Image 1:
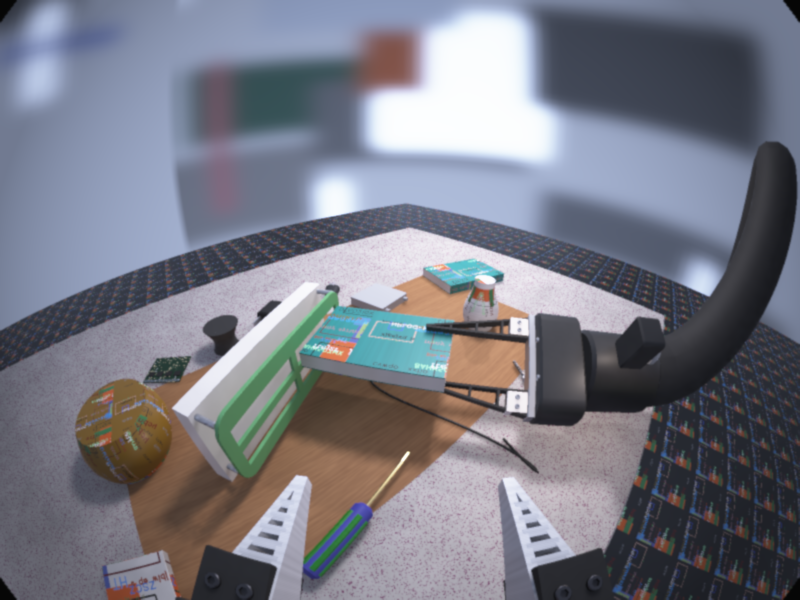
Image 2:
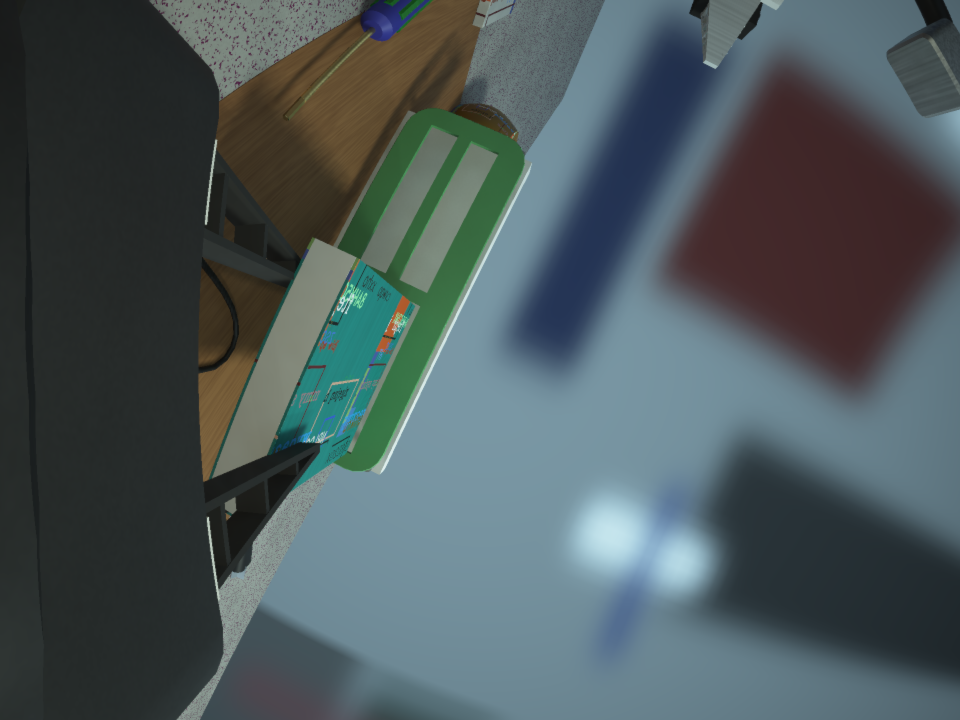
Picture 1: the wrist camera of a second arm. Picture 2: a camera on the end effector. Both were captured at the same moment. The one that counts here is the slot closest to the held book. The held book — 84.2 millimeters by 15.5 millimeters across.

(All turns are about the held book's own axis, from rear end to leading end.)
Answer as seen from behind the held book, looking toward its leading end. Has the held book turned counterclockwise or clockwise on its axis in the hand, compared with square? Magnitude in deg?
clockwise, 26°

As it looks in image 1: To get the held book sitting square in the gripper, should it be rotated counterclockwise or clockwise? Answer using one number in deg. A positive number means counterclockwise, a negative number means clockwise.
+26
